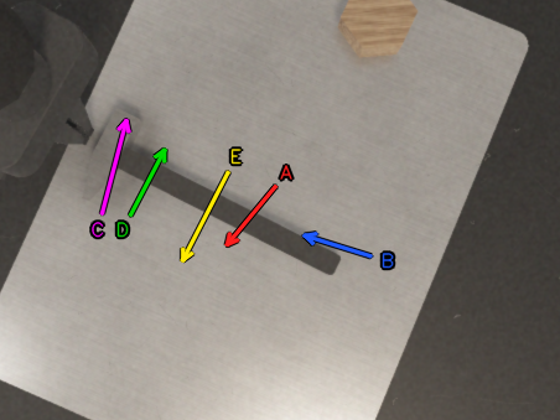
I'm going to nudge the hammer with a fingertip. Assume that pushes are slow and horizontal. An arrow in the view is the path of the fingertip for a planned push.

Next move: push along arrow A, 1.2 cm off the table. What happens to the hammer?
It slides, and turns clockwise by about 20° (seen from above).

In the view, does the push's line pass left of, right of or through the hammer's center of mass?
Right of it

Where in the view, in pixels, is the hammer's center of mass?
(129, 158)

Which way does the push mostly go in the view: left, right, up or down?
down
